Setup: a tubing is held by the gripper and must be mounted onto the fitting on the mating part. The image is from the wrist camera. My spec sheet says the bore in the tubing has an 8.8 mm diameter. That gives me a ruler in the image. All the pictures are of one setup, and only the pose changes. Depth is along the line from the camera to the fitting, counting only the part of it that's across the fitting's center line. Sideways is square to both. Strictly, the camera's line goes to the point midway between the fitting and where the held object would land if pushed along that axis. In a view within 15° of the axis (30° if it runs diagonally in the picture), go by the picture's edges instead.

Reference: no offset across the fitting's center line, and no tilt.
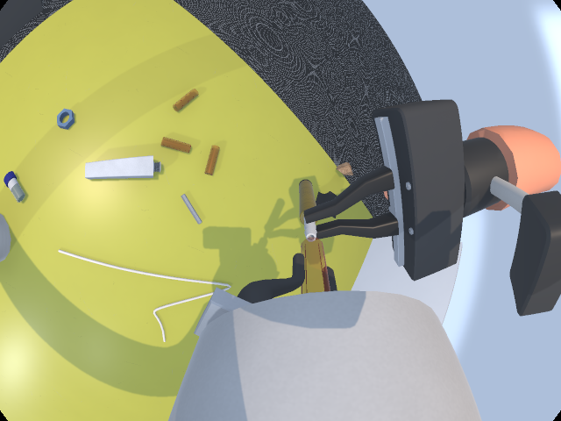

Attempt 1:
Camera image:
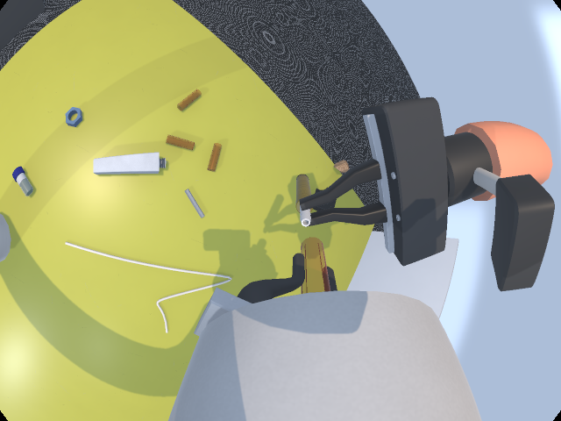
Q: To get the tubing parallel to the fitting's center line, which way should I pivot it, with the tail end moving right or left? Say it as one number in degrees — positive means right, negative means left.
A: 0
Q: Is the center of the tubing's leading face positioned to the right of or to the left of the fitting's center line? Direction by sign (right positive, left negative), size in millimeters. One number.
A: 2.7
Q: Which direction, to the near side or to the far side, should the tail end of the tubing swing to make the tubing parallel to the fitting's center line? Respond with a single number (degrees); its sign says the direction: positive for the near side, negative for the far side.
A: 0
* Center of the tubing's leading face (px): (311, 246)
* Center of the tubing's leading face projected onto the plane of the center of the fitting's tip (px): (309, 224)
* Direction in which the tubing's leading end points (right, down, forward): [0.07, -0.40, 0.91]

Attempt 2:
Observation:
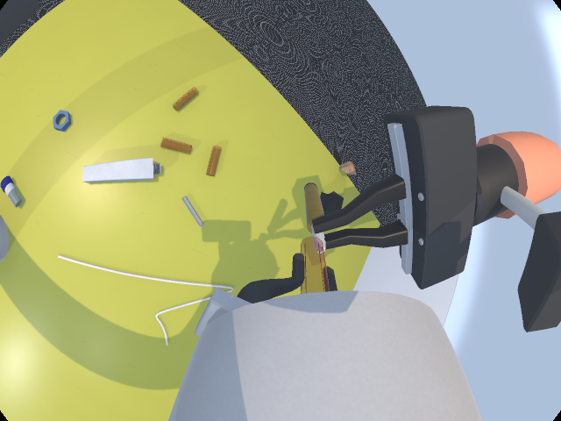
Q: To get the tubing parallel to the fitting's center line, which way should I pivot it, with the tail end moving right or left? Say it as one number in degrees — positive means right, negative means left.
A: 0
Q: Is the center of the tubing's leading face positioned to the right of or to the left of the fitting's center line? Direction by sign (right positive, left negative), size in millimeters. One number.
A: -4.9
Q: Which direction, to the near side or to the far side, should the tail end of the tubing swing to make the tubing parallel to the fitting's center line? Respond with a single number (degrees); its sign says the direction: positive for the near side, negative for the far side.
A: 1
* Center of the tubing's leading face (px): (311, 245)
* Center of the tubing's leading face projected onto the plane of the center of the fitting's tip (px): (311, 243)
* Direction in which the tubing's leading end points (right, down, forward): [0.07, -0.45, 0.89]

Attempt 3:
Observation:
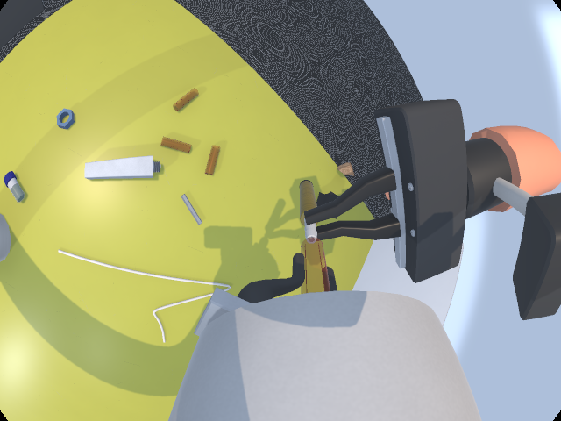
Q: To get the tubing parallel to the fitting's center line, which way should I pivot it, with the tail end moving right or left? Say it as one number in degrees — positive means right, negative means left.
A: 0
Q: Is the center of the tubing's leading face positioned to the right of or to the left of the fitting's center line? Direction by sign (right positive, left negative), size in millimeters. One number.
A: -0.1
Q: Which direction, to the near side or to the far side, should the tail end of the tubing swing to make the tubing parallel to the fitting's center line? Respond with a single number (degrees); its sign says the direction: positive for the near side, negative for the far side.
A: 0
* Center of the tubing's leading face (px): (311, 246)
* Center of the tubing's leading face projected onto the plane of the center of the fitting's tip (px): (311, 239)
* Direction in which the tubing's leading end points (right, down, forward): [0.07, -0.41, 0.91]

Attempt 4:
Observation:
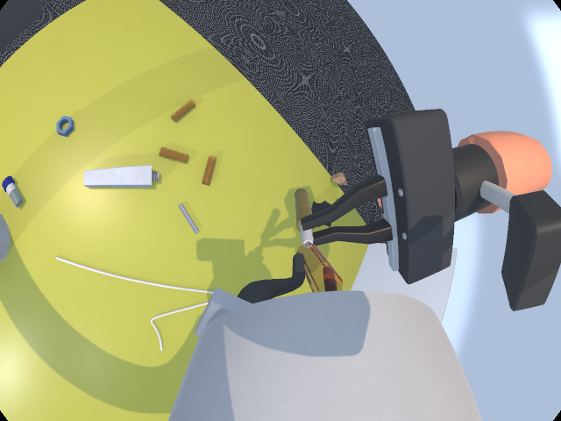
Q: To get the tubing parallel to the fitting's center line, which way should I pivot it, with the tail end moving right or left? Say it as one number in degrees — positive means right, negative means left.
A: -9
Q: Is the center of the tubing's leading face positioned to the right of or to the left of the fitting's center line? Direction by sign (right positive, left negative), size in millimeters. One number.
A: -1.1
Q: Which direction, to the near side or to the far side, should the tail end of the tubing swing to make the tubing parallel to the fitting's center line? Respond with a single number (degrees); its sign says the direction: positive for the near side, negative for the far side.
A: -12
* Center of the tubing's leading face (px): (307, 253)
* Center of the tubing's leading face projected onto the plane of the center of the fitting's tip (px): (306, 242)
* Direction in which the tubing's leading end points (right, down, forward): [-0.08, -0.14, 0.99]

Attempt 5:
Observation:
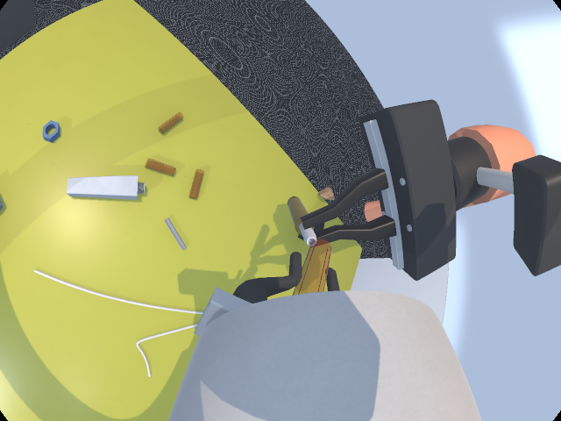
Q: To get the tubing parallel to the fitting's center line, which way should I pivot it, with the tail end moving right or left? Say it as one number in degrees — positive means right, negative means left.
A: 22
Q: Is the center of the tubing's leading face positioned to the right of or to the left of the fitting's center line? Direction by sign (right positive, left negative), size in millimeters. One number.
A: 3.2
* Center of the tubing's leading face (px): (320, 248)
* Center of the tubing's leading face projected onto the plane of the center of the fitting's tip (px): (319, 245)
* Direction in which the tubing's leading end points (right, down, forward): [0.30, -0.39, 0.87]

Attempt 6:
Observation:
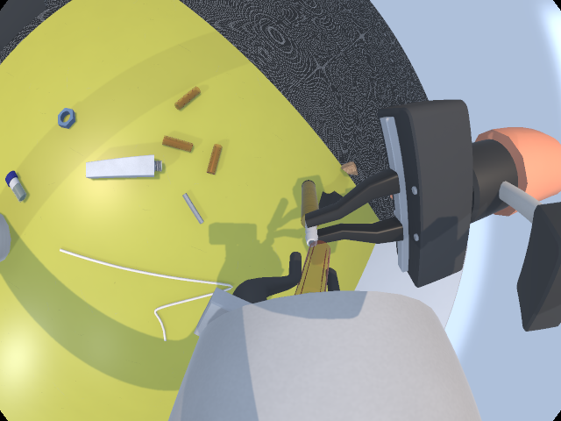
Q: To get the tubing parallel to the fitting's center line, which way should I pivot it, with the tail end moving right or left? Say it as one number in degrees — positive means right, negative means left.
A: 8
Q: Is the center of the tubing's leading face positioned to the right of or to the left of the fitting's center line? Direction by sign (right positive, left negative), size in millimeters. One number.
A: 4.5
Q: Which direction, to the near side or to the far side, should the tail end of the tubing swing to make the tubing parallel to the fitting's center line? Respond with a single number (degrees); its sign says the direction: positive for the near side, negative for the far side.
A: -7
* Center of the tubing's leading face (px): (319, 250)
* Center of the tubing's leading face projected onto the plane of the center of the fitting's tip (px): (319, 246)
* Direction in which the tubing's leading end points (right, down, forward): [0.25, -0.32, 0.91]

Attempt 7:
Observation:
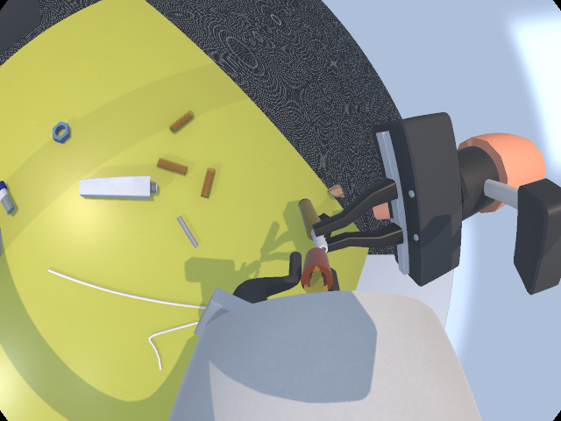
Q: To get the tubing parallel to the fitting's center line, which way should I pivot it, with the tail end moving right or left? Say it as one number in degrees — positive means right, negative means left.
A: 2
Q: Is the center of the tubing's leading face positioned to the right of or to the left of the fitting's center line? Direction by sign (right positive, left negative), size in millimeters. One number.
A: -5.8
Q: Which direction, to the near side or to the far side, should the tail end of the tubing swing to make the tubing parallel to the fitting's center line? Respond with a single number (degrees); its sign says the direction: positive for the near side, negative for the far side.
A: -19
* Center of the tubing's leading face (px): (316, 258)
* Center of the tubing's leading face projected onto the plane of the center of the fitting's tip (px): (314, 252)
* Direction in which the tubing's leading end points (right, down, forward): [0.16, 0.00, 0.99]
